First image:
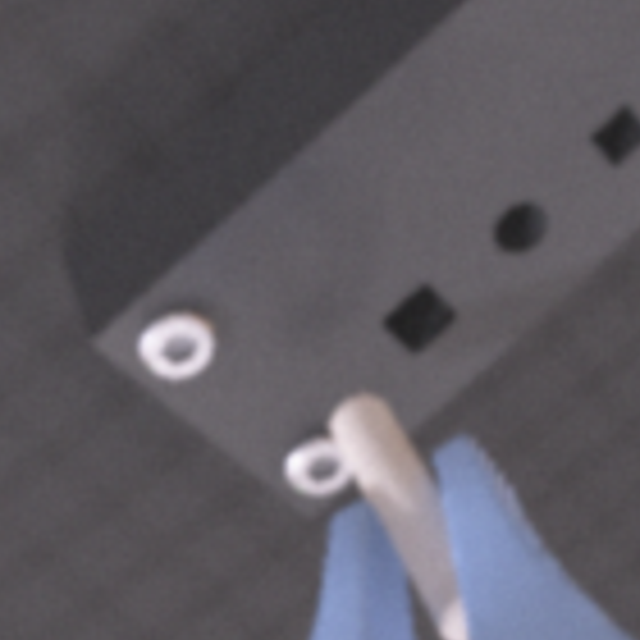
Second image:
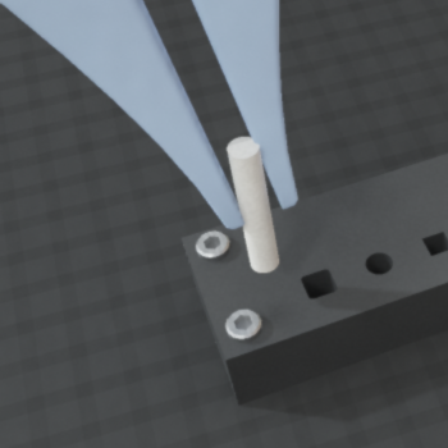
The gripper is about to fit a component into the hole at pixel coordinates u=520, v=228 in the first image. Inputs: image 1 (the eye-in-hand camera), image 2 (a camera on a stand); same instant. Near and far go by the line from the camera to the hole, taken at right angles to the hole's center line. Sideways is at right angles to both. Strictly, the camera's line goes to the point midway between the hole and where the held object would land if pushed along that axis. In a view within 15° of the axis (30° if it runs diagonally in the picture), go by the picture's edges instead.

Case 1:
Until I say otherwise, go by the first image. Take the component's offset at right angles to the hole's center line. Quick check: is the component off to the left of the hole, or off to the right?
It's off to the left.

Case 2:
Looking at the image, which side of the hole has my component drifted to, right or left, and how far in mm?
Left, 22.5 mm

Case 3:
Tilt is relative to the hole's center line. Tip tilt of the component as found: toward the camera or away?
As found, the tip is tilted 3° away from the camera.

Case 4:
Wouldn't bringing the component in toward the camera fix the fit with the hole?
Yes
